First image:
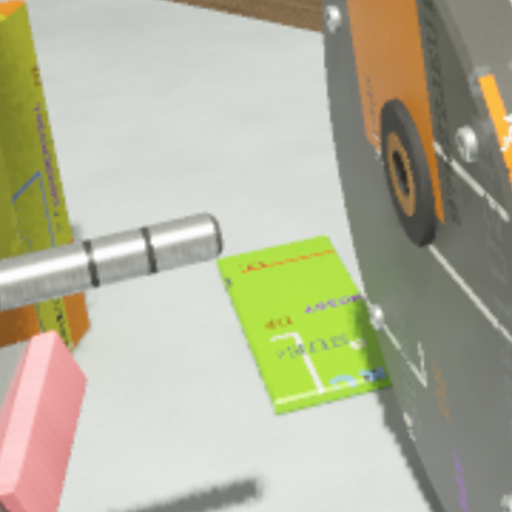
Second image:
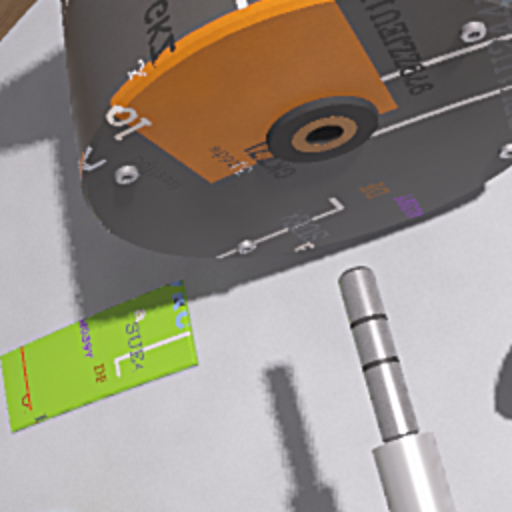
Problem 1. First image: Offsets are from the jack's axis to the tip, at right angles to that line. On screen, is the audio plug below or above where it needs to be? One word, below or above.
below
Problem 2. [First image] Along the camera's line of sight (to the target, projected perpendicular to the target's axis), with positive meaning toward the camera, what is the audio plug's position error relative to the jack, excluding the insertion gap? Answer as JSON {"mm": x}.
{"mm": -3}
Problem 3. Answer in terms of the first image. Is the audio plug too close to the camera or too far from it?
Too far
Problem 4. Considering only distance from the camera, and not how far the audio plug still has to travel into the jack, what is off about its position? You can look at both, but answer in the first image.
It is too far from the camera
